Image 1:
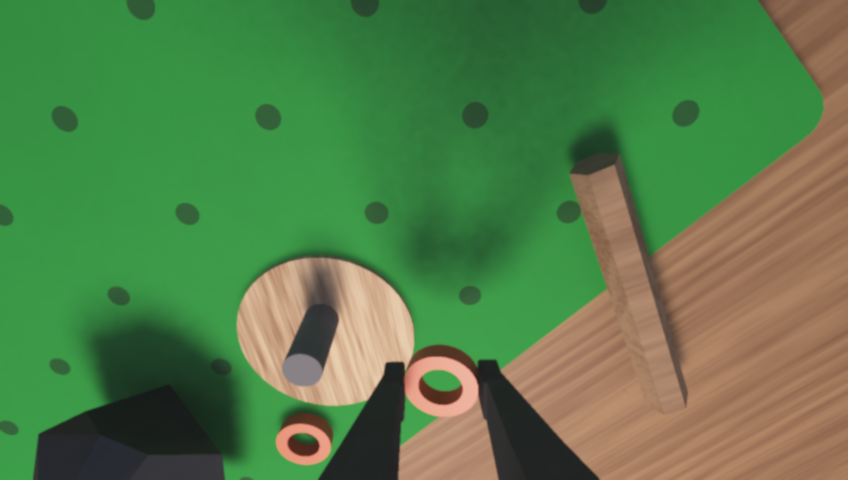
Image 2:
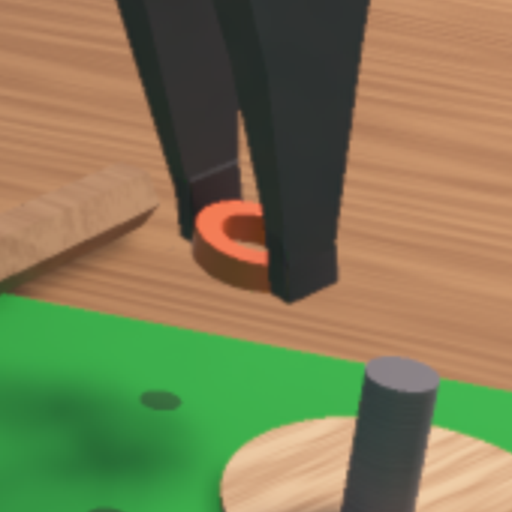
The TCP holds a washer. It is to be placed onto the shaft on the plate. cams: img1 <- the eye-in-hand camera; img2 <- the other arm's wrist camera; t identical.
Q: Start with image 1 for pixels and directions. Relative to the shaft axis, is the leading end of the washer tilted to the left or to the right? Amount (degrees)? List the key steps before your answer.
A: Leading end at [442, 373]
10 mm back along its center line: [438, 396]
If it were straight, that would be at [443, 397]
The difference has a component of 4.6 px to the left
At about 3.46 px/mm, that's 4.6 / 3.46 = 1.3 mm
Its rear end leans asin(1.3 / 10) = 7° that way, so its leading end points to the right
Answer: 7° right
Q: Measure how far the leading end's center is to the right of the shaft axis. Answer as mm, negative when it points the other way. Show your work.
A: Leading end at [442, 373], shaft at [302, 370]
Gap along the axis ≈ 1.6 mm
Pushed straight on, it lands at [442, 370]
Its miss has a component of 138.5 px to the right
Scale that way ≈ 3.24 px/mm
Offset = 138.5 / 3.24 = 42.7 mm
Answer: +42.7
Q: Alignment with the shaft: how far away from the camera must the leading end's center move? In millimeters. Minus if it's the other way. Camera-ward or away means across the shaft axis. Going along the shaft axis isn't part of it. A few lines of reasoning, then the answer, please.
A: Image 1: leading end at [442, 373], shaft at [302, 370]
Image 2: leading end at [249, 260], shaft at [402, 373]
Let g be the gap along the axis, d the offset away from image 1's camera, and s the offset to the right in image 1
s ≈ 42.8 mm
In image 1 it looks -11.6 mm out along the axis: 0.67 g + 0.73 d - 0.15 s = -11.6
In image 2 it looks -31.0 mm across the axis (right is positive): 0.83 d - 0.56 s = -31.0
Solving: g = 1.5 mm, d = -8.5 mm
Answer: +8.5
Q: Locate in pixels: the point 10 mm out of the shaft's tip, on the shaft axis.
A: [293, 393]
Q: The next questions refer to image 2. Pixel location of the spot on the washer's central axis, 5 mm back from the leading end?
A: [255, 237]
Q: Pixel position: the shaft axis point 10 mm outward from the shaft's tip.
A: [412, 320]
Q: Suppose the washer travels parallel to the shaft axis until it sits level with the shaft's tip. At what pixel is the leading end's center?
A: [248, 268]
